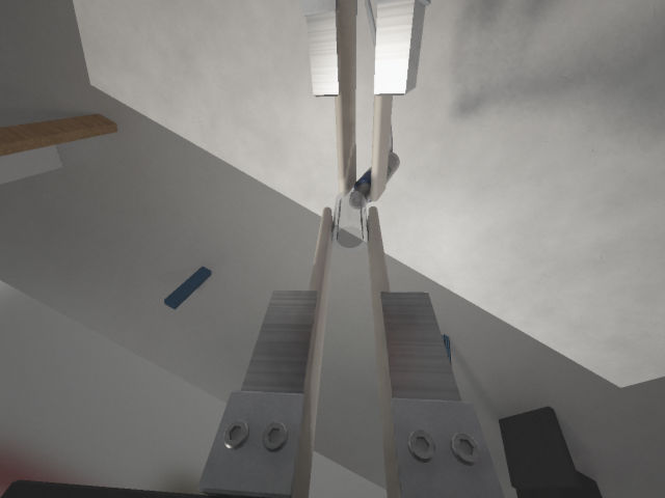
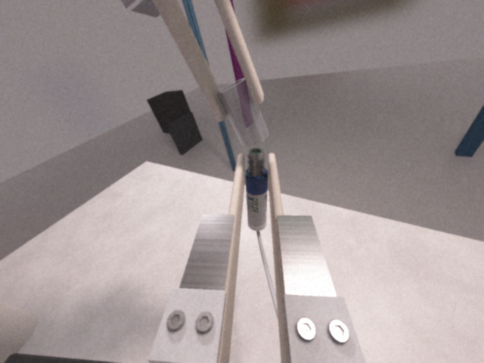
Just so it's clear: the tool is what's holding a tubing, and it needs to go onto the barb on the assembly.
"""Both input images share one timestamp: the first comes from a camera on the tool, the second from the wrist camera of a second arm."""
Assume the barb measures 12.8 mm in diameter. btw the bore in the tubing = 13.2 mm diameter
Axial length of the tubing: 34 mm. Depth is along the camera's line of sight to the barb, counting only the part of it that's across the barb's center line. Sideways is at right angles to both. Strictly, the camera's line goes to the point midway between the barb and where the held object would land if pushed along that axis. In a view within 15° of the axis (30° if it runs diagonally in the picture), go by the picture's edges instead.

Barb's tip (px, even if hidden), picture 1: (356, 202)
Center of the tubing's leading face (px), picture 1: (350, 203)
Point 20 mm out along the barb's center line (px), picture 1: (343, 217)
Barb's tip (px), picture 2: (256, 150)
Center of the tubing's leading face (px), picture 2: (255, 139)
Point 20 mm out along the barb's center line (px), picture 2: (255, 122)
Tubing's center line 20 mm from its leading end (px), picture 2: (242, 109)
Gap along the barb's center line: 10.5 mm
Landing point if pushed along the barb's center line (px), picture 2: (255, 153)
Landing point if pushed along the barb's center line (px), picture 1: (356, 196)

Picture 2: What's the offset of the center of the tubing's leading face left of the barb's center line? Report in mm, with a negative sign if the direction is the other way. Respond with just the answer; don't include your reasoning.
0.5

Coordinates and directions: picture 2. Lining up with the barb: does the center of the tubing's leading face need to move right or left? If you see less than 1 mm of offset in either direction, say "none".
none

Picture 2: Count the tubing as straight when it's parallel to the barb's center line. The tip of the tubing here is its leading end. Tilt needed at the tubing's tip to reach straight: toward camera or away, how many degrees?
Away, 2°

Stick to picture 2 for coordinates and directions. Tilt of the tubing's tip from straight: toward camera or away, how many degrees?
Toward, 2°

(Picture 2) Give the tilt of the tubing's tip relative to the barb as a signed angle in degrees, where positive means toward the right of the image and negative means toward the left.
+22°

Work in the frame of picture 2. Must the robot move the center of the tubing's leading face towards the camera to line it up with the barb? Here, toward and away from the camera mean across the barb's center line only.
No

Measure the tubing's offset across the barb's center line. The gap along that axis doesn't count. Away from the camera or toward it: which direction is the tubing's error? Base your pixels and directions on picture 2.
Toward the camera.
